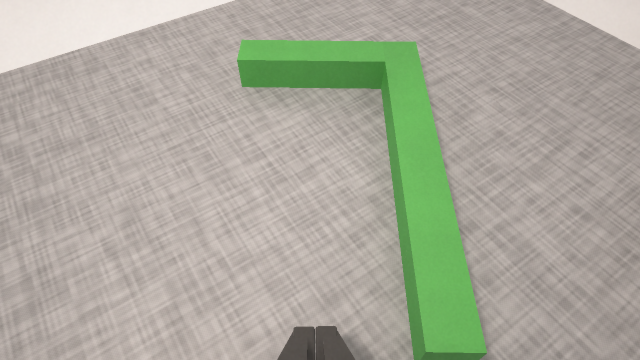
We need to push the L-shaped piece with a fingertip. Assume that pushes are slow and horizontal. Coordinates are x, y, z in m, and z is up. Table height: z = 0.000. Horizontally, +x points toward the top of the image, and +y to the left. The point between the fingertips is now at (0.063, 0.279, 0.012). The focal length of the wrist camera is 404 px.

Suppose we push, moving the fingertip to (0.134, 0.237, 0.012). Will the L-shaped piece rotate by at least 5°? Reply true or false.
true
